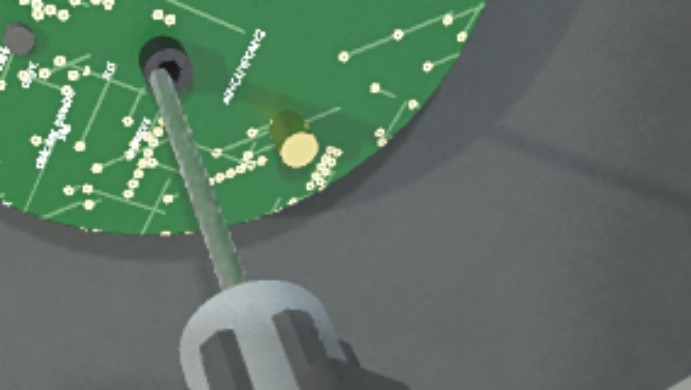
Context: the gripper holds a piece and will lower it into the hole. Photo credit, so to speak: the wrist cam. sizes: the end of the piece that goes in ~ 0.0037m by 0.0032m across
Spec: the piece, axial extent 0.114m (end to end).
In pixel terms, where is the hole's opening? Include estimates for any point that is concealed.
(168, 72)

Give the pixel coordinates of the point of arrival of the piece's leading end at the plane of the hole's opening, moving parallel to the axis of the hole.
(159, 76)

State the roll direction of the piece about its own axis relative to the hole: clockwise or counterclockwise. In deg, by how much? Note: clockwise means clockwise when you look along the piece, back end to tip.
Can't tell exactly from this view: somewhere between 10.0° clockwise and 19.0° counterclockwise. I'd look again from closer, or from another side.

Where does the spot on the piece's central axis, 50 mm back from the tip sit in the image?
(219, 241)

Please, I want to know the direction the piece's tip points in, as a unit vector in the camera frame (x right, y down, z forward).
[-0.26, -0.67, 0.70]

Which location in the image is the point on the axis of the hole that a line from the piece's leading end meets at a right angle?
(168, 73)

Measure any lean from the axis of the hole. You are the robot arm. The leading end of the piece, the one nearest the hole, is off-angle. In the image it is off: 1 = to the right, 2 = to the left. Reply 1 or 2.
1

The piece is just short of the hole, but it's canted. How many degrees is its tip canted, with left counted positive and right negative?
-2.0°

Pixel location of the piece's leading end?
(159, 77)

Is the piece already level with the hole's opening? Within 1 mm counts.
Yes
